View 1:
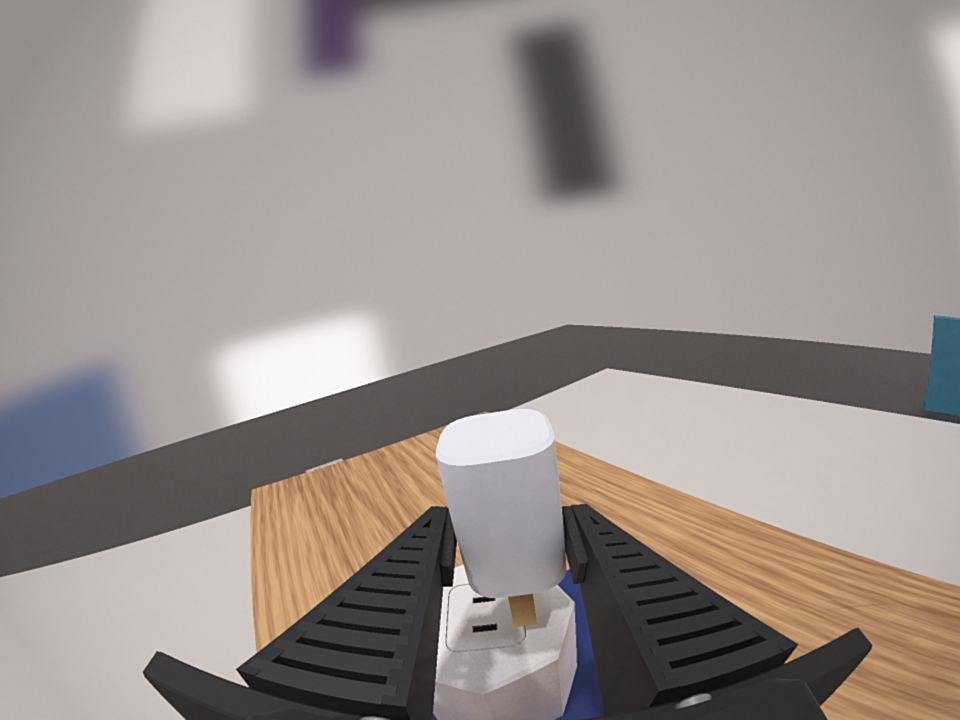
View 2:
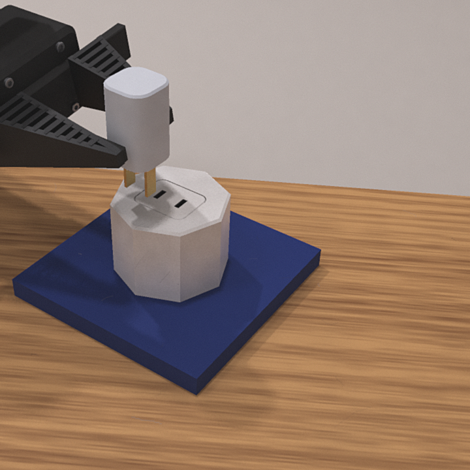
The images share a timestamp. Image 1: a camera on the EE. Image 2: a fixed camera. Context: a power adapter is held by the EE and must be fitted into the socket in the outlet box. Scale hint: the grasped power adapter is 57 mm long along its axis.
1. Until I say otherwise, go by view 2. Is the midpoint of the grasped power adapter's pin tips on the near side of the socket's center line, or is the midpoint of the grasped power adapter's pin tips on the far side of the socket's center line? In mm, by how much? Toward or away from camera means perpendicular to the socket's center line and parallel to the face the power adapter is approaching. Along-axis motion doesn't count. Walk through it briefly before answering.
View 2: bottom at (140, 189), socket at (170, 198)
View 1: bottom at (524, 608), socket at (484, 613)
Let g be the gap along the axis, d the offset away from view 2's camera, and s the offset to the right in view 2
s ≈ -14.2 mm
In view 2 it looks 4.4 mm out along the axis: 0.81 g + 0.58 d + 0.01 s = 4.4
In view 1 it looks 11.2 mm across the axis (right is positive): -0.87 d - 0.49 s = 11.2
Solving: g = 9.1 mm, d = -4.9 mm
Final answer: 4.9 mm to the near side
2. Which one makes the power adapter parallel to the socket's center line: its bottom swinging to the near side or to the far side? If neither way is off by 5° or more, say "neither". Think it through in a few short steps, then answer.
If it were straight, the power adapter would be seen about 55° from end-on
It's seen about 55° from end-on
Its top leans 55 - 55 = 0°
Final answer: neither
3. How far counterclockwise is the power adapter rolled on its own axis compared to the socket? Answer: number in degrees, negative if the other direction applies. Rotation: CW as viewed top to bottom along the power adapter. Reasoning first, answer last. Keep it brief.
Across its bottom, its midline runs from (128, 184) to (151, 195)
Matched to the socket, that would run from (128, 184) to (152, 194)
So it's rolled about 2° clockwise
Final answer: -2
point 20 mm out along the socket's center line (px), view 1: (473, 570)
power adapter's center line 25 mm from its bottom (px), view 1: (513, 545)
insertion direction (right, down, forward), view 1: [0.16, 0.96, 0.22]
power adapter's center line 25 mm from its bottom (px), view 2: (138, 144)
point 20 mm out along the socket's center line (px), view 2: (169, 164)
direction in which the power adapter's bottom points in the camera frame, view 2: [-0.04, 0.79, 0.61]
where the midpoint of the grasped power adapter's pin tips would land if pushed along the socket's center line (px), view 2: (140, 205)
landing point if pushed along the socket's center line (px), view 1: (527, 626)
